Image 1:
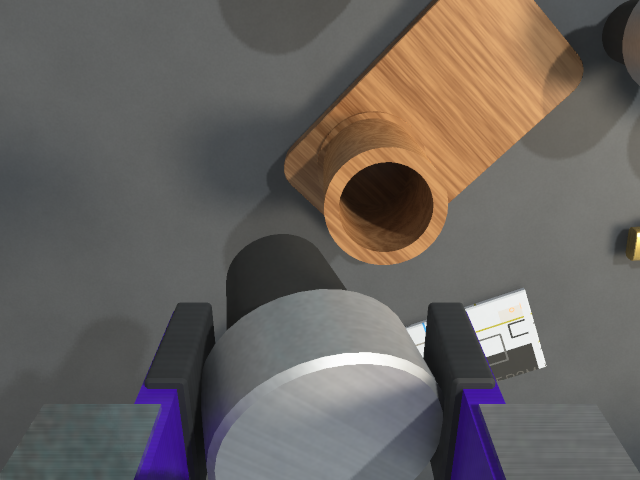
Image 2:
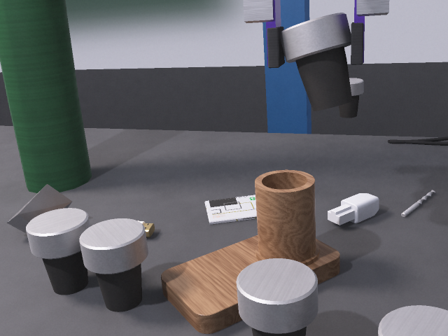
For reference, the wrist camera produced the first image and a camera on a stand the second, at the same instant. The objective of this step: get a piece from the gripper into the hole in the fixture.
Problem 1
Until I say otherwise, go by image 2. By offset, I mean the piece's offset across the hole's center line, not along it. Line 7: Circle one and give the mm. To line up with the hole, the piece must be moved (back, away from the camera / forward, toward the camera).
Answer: Back, away from the camera, 2 mm
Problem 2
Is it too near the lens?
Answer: Yes
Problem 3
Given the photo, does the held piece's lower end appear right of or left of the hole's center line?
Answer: Right
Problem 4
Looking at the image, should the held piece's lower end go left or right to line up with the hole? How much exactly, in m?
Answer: Left, 0.027 m
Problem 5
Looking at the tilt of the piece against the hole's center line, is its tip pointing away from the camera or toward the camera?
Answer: Toward
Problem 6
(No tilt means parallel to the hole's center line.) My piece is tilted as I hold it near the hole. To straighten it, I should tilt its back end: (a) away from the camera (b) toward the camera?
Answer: b
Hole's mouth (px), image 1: (385, 208)
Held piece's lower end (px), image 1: (277, 277)
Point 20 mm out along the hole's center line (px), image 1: (394, 234)
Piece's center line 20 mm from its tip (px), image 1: (297, 341)
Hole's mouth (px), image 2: (284, 180)
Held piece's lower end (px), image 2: (332, 106)
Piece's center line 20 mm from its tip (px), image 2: (323, 68)
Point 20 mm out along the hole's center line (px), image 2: (283, 146)
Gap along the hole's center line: 0.042 m
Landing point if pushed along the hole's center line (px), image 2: (332, 180)
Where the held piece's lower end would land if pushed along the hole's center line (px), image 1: (288, 210)
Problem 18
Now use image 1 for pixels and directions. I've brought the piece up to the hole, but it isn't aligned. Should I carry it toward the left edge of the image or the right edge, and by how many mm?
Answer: The right edge, 27 mm
